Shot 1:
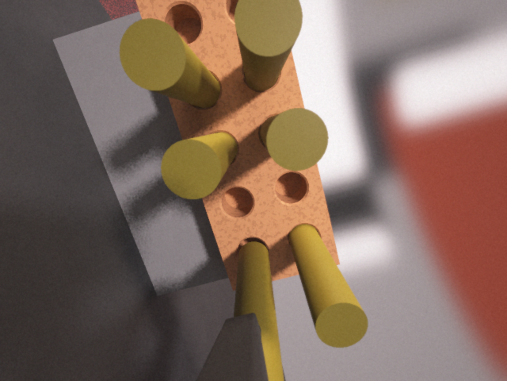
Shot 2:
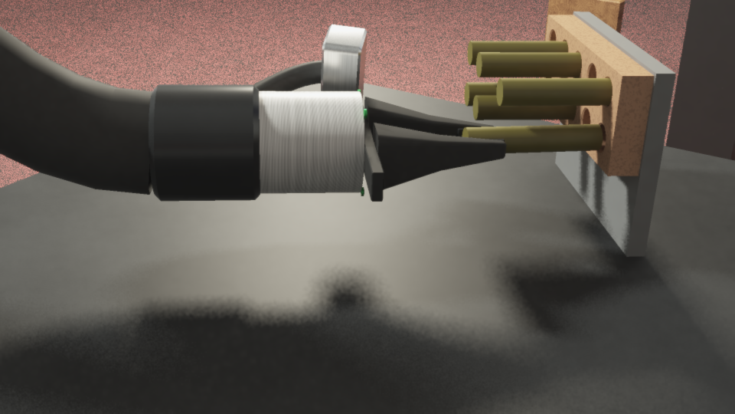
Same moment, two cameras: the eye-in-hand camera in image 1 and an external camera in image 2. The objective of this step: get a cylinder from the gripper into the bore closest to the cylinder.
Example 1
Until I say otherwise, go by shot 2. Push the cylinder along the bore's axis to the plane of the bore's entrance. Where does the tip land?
(601, 137)
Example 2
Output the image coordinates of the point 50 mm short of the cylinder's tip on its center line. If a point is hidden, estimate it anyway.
(513, 139)
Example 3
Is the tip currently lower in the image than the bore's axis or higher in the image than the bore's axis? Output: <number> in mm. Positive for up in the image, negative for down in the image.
0.3
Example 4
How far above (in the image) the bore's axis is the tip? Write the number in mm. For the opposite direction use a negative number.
0.3
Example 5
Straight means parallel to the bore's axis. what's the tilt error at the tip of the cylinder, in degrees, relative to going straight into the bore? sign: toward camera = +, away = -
-2.8°
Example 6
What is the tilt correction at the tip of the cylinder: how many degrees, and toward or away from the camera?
2.8° toward the camera
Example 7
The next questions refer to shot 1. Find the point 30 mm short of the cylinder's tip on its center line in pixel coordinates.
(254, 293)
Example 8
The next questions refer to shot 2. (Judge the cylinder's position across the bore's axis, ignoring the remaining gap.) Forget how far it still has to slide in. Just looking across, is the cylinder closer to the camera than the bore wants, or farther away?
closer
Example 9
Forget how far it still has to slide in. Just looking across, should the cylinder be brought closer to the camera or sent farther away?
farther away
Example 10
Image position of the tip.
(597, 137)
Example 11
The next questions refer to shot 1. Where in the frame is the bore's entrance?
(252, 252)
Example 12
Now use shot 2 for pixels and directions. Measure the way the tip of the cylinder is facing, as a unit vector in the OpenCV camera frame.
[0.99, -0.04, 0.16]
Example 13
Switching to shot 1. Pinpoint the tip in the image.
(253, 255)
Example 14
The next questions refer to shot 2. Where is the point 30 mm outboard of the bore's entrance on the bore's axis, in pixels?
(549, 138)
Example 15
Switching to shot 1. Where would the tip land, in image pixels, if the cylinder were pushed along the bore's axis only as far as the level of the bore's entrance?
(253, 253)
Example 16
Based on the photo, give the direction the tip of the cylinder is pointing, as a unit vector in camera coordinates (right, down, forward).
[-0.01, -0.28, 0.96]
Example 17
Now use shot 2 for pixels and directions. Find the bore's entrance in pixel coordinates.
(600, 137)
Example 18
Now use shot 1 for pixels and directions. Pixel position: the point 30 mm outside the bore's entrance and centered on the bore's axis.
(251, 285)
